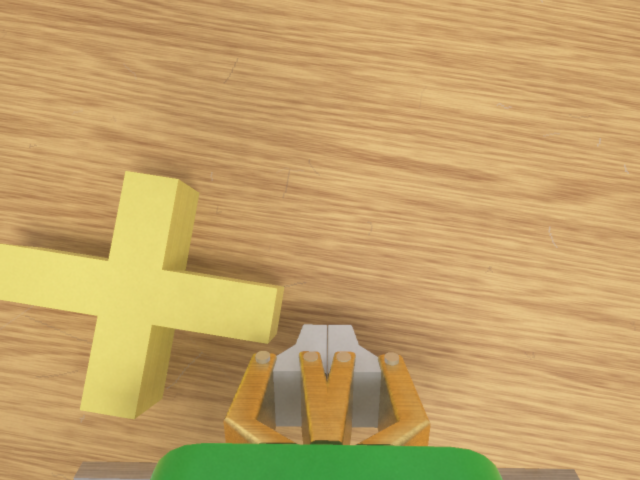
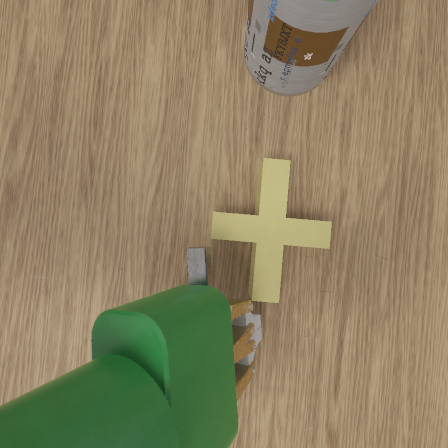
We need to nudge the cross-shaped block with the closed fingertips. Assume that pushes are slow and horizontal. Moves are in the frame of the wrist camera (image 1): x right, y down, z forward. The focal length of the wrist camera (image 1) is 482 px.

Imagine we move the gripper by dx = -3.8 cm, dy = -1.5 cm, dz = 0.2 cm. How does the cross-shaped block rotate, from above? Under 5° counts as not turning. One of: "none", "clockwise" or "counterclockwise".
none
